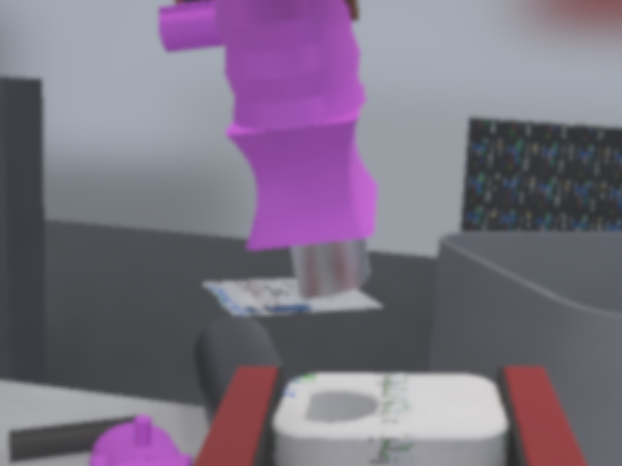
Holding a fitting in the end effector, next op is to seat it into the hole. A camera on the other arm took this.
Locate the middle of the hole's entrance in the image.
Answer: (334, 404)

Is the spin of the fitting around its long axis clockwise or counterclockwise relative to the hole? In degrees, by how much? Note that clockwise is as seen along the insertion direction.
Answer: 0°

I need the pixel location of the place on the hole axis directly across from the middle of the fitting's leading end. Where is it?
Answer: (332, 276)

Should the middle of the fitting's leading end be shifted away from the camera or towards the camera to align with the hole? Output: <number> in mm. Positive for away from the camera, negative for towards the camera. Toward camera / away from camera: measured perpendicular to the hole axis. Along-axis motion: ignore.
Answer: 2

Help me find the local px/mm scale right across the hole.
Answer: 6.9

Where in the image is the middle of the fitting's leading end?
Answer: (327, 280)

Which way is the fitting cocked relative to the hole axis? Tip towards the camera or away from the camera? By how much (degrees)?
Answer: 11° away

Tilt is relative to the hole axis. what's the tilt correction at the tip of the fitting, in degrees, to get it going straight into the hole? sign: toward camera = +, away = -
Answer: +11°

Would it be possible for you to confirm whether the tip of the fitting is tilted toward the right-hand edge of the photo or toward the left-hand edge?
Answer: It is tilted toward the right-hand edge.

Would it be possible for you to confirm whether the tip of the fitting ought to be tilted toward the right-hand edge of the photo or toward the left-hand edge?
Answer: It ought to be tilted toward the left-hand edge.

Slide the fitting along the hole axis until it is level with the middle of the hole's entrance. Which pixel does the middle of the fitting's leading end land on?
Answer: (329, 409)
